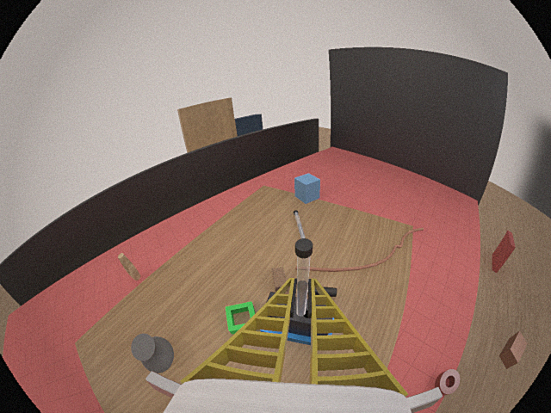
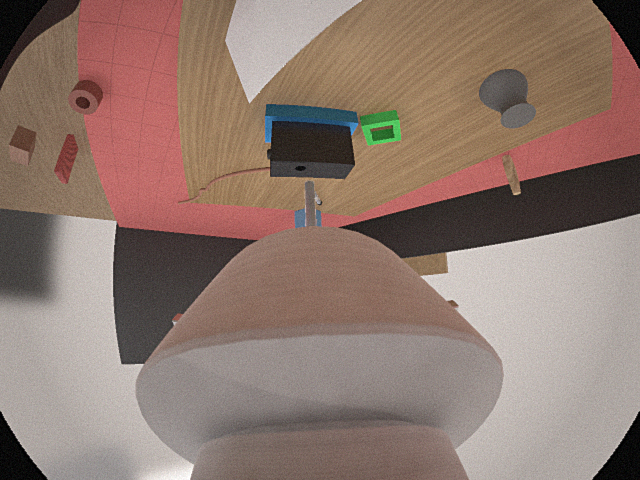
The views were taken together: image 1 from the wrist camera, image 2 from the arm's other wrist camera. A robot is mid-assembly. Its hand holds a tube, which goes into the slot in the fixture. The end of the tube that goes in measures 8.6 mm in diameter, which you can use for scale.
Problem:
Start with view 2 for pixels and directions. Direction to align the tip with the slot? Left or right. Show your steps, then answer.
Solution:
Tip at (309, 181), slot at (300, 168)
Gap along the axis ≈ 16.4 mm
Pushed straight in, it lands at (308, 165)
Its miss has a component of 8.2 px right
Scale that way ≈ 1.14 px/mm
Offset = 8.2 / 1.14 = 7.2 mm
Answer: Left
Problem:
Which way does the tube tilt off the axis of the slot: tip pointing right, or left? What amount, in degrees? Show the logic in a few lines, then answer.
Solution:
Tip at (309, 181)
30 mm back along its center line: (310, 215)
If it were straight, that would be at (310, 215)
The difference has a component of 0.0 px left
At about 1.24 px/mm, that's 0.0 / 1.24 = 0.0 mm
Its back end leans asin(0.0 / 30) = 0° that way
Answer: 0°
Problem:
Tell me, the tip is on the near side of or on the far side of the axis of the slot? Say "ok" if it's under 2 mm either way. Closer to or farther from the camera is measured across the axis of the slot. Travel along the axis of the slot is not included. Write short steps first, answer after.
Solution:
View 2: tip at (309, 181), slot at (300, 168)
View 1: tip at (300, 312), slot at (307, 314)
Let g be the gap along the axis, d the offset away from view 2's camera, and s the offset to the right in view 2
s ≈ 7.2 mm
In view 2 it looks 11.7 mm out along the axis: 0.88 g + 0.47 d - 0.01 s = 11.7
In view 1 it looks 0.9 mm out along the axis: 0.4 g + 0.91 d - 0.06 s = 0.9
Solving: g = 16.5 mm, d = -5.8 mm
Answer: Near side
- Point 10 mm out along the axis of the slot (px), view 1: (308, 310)
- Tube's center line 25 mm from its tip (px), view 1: (301, 301)
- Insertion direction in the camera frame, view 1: [0.08, 0.82, 0.56]
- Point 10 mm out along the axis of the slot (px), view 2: (300, 178)
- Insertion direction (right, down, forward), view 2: [-0.05, -0.98, 0.17]
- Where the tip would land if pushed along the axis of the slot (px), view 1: (300, 318)
